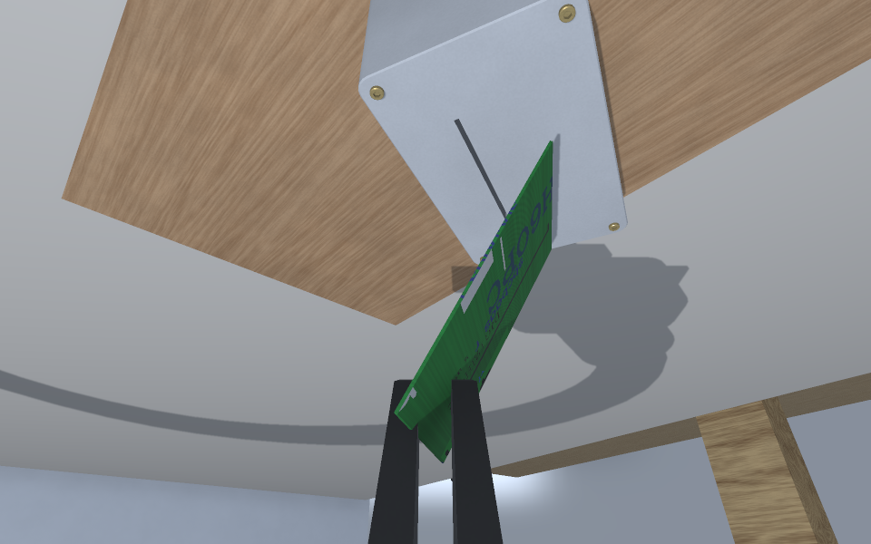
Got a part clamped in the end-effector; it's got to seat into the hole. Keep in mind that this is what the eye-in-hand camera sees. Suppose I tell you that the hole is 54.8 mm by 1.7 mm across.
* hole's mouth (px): (485, 176)
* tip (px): (551, 202)
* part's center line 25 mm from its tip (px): (519, 261)
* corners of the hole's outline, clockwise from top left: (454, 121), (459, 120), (509, 219), (505, 220)
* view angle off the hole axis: 45.3°
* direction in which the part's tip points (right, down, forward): [0.48, -0.78, 0.39]
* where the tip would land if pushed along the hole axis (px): (544, 167)
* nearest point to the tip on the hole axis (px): (488, 211)
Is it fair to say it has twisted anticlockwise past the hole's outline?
No
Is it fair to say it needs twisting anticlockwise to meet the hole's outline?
Yes
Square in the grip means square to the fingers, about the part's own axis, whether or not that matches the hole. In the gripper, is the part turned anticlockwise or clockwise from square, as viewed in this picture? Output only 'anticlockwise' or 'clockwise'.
anticlockwise
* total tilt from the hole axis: 29.8°
